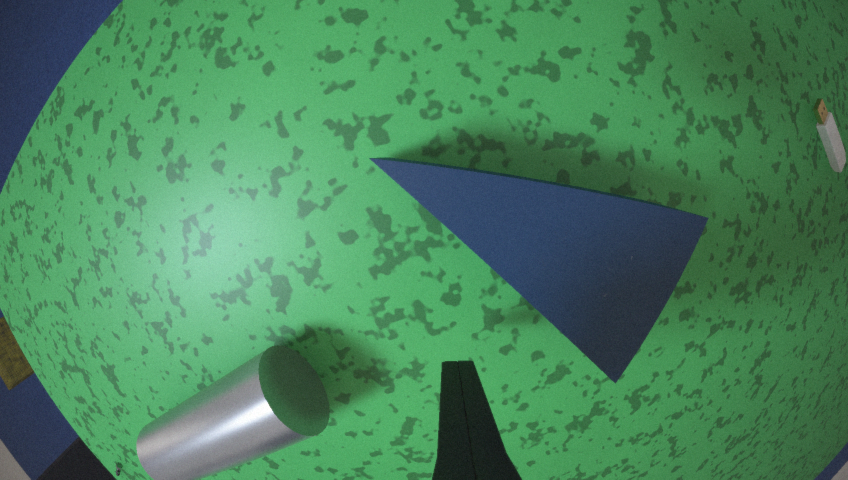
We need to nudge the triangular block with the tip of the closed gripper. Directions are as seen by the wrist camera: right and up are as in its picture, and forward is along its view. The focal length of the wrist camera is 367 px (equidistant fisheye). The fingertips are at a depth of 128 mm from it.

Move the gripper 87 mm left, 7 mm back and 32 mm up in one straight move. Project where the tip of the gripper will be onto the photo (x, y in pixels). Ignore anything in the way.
(221, 277)

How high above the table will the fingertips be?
27 mm

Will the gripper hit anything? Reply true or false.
false
